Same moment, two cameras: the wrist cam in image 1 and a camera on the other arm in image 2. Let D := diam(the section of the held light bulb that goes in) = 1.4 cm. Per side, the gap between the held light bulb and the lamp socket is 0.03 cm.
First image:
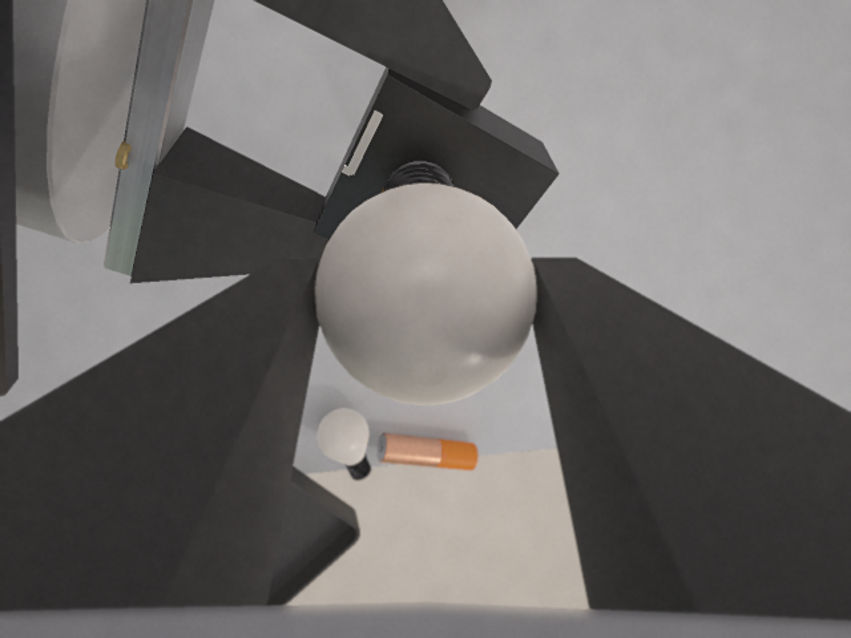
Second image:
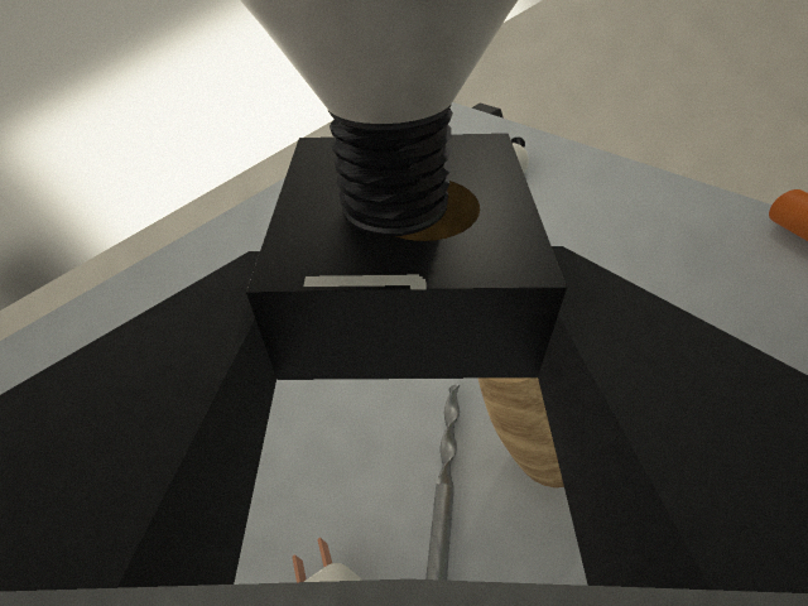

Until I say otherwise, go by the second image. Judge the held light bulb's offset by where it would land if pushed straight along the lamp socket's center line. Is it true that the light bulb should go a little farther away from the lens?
Yes

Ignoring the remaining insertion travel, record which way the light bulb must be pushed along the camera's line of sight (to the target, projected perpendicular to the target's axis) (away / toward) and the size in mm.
Away, 1 mm

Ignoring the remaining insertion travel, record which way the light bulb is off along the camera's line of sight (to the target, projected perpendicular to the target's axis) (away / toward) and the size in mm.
Toward, 1 mm

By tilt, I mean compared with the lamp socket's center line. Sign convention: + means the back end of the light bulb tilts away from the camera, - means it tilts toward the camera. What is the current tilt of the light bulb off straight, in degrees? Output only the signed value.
+2

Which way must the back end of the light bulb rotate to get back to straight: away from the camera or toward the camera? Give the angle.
Toward the camera, 2°

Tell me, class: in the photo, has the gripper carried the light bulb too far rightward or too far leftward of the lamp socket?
It has carried it too far leftward.

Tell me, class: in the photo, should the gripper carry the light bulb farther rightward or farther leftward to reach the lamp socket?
It should carry it farther rightward.
